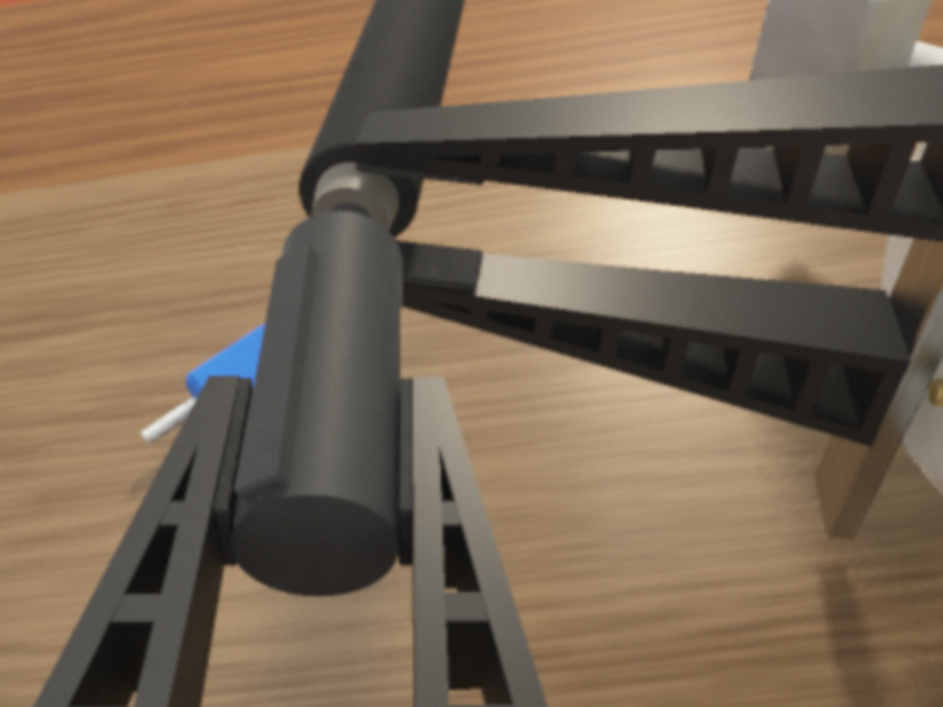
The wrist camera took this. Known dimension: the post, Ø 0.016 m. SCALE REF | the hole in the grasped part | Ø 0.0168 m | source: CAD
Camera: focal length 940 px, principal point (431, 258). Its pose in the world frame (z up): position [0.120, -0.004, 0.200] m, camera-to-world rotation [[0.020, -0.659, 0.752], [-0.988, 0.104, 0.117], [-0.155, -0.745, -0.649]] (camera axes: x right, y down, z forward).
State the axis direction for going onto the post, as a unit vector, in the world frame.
[0.99, -0.08, -0.08]
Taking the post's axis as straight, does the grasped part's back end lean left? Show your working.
Leading end at (341, 259)
50 mm back along its center line: (319, 497)
If it were straight, that would be at (266, 494)
The difference has a component of 51.3 px right
At about 7.84 px/mm, that's 51.3 / 7.84 = 6.5 mm
Its back end leans asin(6.5 / 50) = 7° that way, so its leading end points left
=> no
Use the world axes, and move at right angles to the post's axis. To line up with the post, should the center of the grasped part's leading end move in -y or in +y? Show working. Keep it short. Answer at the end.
Move right ≈ -0.7 mm, along [-0.11, -0.89, -0.43]
Move away from the camera ≈ 3.0 mm, along [-0.04, 0.44, -0.90]
y: -0.7 × -0.89 + 3.0 × 0.44 = 1.9 mm
=> +y
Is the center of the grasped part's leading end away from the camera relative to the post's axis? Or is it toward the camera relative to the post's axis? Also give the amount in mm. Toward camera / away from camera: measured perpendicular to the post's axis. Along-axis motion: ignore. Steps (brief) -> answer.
Leading end at (341, 259), post at (345, 236)
Gap along the axis ≈ 10.3 mm
Pushed straight on, it lands at (352, 224)
Its miss has a component of 13.1 px toward the camera
Scale that way ≈ 4.43 px/mm
Offset = 13.1 / 4.43 = 3.0 mm
=> toward, 3.0 mm
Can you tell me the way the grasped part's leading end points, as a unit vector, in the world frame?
[1.00, 0.05, -0.06]
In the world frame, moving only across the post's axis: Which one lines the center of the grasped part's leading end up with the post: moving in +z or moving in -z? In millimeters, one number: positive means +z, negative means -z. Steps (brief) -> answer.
Move right ≈ -0.7 mm, along [-0.11, -0.89, -0.43]
Move away from the camera ≈ 3.0 mm, along [-0.04, 0.44, -0.90]
z: -0.7 × -0.43 + 3.0 × -0.9 = -2.4 mm
=> -2.4
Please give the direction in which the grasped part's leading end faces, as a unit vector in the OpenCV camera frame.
[-0.02, -0.61, 0.79]
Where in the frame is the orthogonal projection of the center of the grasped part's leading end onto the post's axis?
(333, 270)
